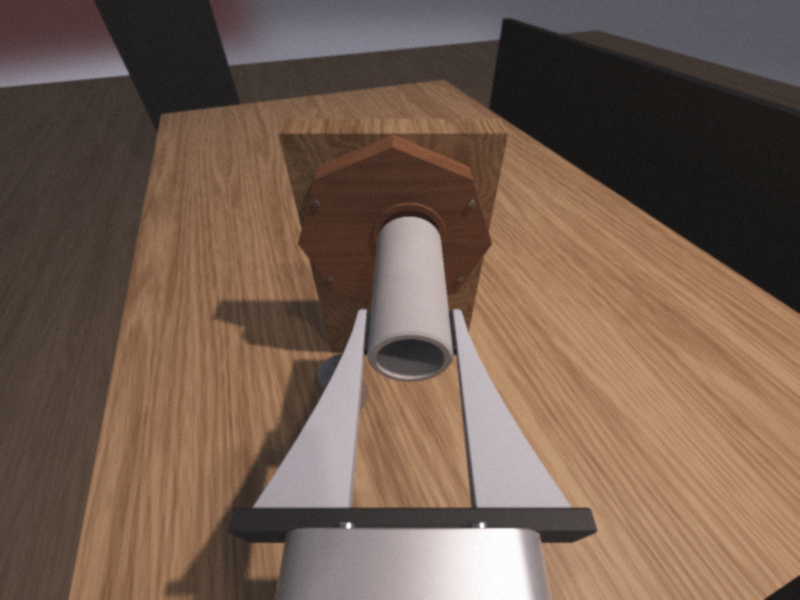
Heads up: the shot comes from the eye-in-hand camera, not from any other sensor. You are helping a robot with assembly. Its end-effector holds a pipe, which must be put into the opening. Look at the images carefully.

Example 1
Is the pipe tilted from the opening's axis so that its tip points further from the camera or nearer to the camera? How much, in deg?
0°
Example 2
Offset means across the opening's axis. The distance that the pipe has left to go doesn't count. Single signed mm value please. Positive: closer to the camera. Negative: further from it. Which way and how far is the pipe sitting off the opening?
8
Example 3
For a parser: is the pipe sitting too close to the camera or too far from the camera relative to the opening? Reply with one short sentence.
It is too close to the camera.
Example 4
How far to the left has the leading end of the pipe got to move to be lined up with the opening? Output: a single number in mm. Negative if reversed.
0
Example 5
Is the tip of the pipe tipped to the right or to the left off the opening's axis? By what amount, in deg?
0°
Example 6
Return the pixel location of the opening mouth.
(409, 236)
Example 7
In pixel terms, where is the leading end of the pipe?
(408, 244)
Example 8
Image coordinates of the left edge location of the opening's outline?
(379, 236)
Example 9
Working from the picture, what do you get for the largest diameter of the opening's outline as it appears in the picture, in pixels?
59
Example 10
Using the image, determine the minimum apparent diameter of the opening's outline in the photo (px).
49
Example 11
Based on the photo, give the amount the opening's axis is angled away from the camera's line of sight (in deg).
36
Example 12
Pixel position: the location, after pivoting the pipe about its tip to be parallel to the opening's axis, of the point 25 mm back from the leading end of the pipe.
(409, 275)
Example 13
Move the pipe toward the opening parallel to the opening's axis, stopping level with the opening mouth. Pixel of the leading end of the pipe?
(408, 224)
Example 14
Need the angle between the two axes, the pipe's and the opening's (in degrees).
0
